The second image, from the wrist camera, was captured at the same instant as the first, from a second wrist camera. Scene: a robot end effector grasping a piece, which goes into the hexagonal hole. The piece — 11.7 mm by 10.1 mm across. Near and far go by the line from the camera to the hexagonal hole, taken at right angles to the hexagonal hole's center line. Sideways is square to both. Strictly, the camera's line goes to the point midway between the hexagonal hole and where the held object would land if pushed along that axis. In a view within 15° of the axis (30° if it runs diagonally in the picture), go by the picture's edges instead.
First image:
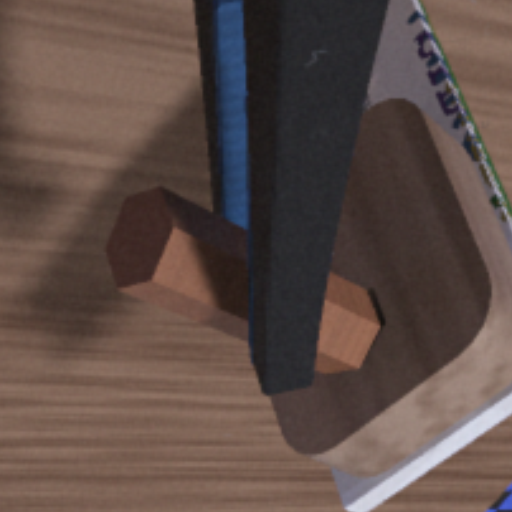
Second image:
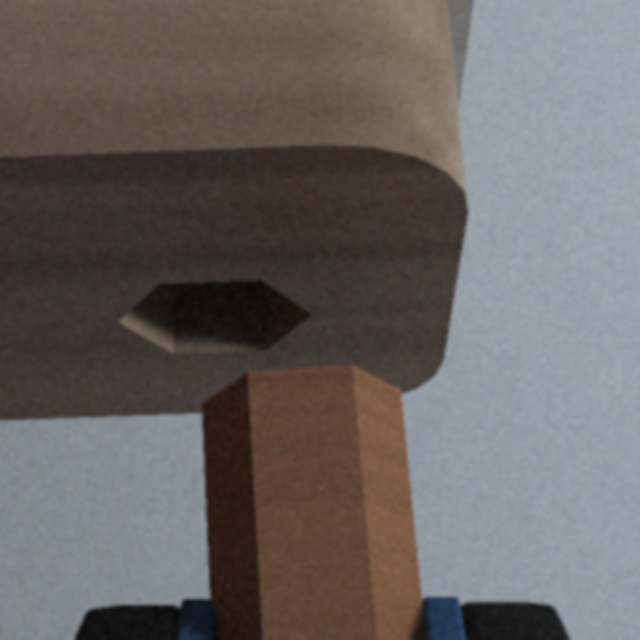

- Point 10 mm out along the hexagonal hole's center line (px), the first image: [305, 301]
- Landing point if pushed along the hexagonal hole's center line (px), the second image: [297, 301]
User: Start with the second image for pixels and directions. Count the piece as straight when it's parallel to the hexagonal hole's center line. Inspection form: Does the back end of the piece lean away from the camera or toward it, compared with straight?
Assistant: The back end leans 3.3° away from the camera.
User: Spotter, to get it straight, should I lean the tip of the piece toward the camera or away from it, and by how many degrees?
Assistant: Away from the camera, 3.3°
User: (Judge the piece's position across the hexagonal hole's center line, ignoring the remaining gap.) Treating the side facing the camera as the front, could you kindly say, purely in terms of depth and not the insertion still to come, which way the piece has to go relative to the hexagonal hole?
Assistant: Toward the back
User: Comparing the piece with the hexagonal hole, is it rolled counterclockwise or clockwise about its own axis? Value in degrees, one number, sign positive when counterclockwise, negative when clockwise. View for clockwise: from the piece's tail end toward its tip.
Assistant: 0.1
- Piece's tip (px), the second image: [301, 397]
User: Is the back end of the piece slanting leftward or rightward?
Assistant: It slants rightward.
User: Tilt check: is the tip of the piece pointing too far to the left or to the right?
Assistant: left
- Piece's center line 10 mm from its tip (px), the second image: [313, 569]
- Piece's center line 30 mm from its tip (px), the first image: [177, 256]
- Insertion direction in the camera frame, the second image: [-0.03, -0.87, 0.50]
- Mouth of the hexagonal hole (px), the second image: [215, 318]
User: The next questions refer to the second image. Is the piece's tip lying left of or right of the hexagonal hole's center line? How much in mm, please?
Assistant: Right, 5 mm
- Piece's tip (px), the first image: [345, 332]
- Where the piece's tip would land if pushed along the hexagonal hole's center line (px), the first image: [372, 348]
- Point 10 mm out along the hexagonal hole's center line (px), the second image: [217, 475]
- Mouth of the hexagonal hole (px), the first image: [350, 327]
